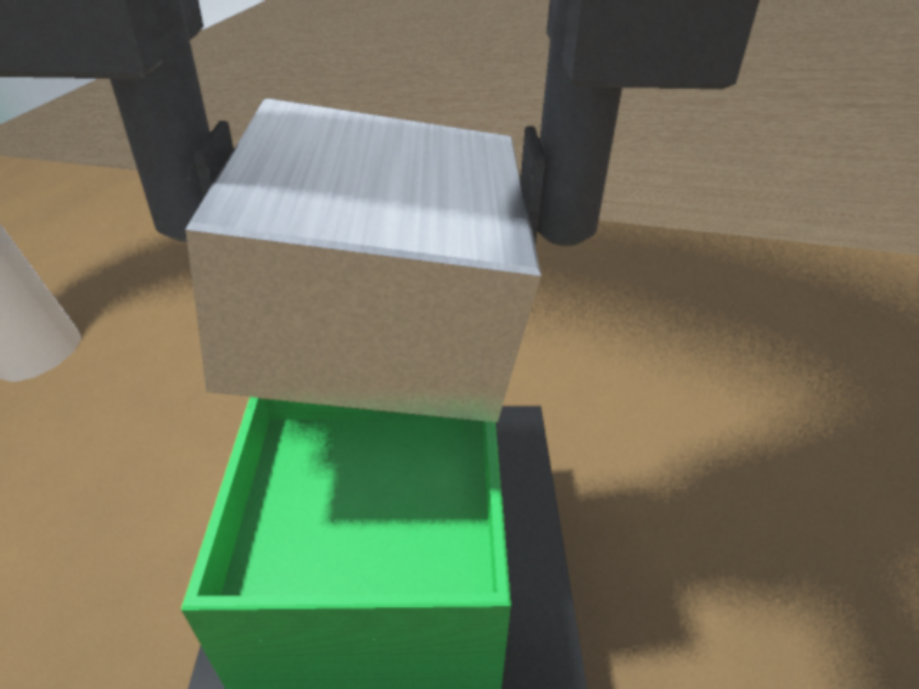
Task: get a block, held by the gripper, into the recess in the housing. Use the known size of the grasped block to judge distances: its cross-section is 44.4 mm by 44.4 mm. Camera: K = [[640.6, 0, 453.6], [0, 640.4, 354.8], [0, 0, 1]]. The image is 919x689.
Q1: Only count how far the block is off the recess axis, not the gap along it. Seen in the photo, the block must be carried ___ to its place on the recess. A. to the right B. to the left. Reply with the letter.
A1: B
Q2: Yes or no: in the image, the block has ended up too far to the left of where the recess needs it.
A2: No
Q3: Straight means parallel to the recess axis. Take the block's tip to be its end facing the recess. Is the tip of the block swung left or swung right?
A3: It's swung left.
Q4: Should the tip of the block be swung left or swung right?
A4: It should be swung right.
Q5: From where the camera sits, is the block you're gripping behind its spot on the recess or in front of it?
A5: Behind
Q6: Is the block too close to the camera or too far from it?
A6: Too far
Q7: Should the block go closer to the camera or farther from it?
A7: Closer
